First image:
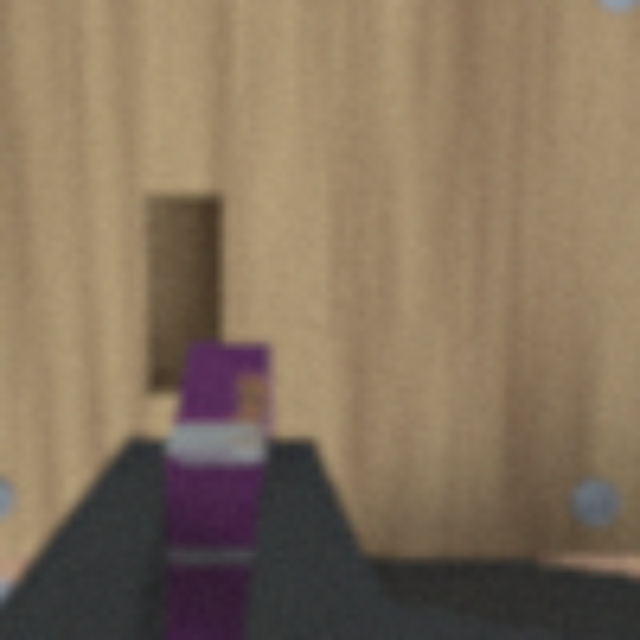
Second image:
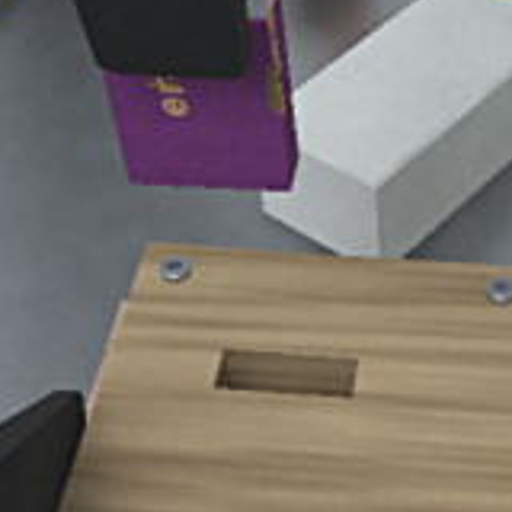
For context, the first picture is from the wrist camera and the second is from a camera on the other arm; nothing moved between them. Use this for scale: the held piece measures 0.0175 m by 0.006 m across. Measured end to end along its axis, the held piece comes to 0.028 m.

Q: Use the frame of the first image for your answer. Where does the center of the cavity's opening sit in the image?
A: (182, 296)
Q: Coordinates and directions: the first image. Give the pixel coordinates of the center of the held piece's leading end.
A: (231, 455)
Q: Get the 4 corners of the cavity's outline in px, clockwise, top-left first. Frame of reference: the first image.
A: (141, 192), (222, 193), (222, 397), (143, 396)
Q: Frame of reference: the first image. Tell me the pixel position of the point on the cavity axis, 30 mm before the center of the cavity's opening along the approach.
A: (168, 381)
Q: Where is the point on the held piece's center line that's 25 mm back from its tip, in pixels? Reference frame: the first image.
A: (216, 568)
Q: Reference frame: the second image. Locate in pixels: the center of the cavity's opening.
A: (286, 373)
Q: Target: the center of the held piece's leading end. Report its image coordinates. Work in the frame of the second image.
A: (215, 172)
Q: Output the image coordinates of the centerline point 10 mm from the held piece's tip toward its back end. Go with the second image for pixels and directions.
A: (201, 95)
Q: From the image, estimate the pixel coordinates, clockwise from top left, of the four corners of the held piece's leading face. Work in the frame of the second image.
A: (143, 150), (300, 158), (291, 194), (129, 185)
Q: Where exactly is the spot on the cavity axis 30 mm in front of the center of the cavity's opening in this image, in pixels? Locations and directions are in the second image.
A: (262, 204)
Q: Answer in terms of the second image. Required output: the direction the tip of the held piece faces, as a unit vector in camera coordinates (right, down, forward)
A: [0.00, 0.64, 0.77]
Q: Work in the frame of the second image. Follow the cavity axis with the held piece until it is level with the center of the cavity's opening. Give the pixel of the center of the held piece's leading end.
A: (256, 400)
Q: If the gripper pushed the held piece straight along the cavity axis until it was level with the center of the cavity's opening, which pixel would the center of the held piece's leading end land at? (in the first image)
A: (239, 332)
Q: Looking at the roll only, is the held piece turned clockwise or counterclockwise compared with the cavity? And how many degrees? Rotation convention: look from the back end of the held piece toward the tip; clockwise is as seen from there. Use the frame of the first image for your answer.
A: 0 degrees
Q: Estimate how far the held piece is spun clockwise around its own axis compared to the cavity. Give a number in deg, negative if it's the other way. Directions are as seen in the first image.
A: 0
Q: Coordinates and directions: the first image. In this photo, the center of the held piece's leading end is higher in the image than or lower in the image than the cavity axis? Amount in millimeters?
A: lower, 3.3 mm
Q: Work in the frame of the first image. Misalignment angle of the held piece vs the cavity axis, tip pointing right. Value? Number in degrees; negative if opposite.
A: 1
